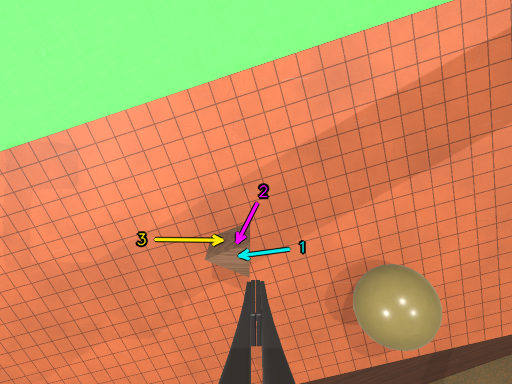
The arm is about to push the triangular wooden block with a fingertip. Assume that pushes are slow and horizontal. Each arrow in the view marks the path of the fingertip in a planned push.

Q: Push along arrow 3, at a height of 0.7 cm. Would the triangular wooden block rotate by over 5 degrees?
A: No.
